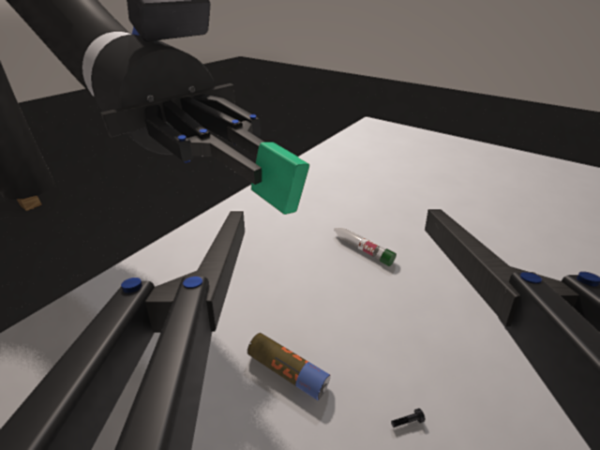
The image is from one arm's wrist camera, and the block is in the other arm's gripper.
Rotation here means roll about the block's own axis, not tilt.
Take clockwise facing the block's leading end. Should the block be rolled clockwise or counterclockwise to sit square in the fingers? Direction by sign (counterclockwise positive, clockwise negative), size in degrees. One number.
17
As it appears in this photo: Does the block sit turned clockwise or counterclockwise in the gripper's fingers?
Clockwise
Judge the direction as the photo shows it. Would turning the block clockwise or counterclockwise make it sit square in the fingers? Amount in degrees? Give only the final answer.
17° counterclockwise
